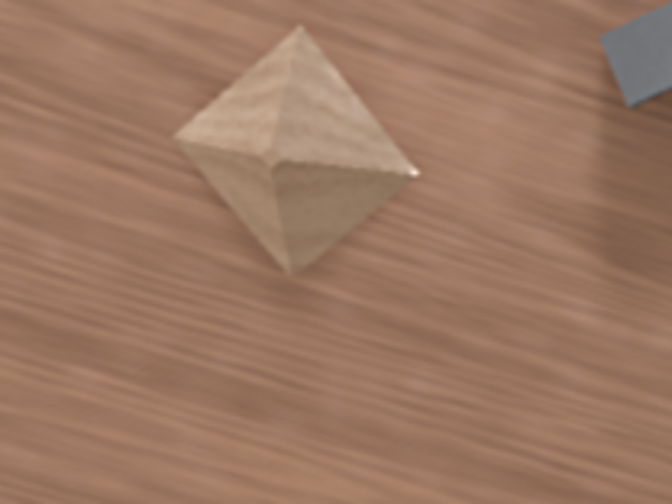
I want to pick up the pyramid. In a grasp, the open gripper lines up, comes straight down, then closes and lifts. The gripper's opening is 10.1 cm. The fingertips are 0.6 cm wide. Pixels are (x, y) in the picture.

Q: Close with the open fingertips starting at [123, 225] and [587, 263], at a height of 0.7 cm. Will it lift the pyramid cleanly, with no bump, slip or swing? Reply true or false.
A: false
